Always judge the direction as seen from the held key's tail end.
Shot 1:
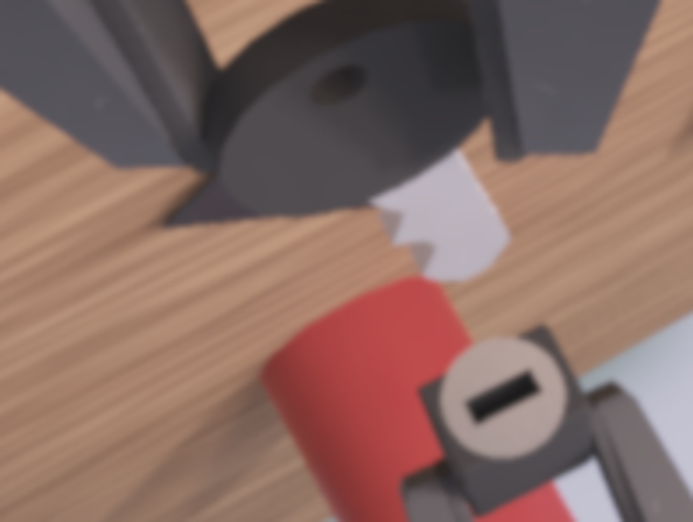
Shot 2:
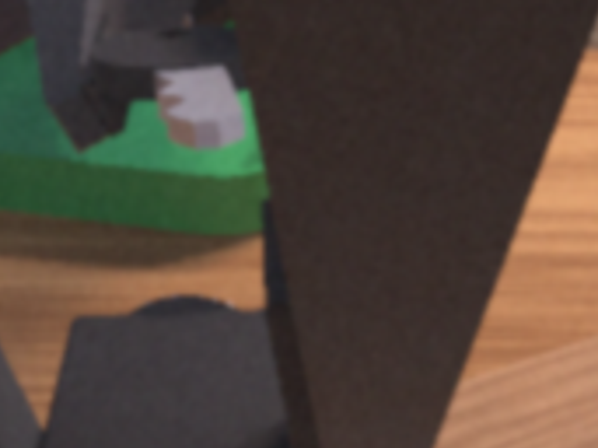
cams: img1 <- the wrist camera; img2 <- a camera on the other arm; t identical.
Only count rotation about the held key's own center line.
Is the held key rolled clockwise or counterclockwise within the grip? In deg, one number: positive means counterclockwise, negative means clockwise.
26
